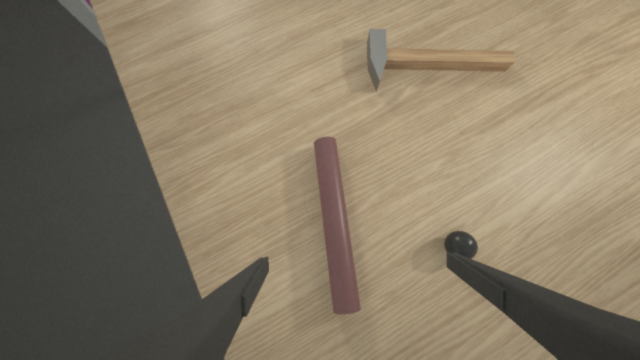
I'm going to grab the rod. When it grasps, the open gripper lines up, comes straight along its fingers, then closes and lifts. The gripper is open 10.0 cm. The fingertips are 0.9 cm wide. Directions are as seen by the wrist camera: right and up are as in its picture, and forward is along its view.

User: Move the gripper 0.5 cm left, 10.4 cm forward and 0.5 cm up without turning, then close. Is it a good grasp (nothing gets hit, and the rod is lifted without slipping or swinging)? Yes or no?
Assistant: No
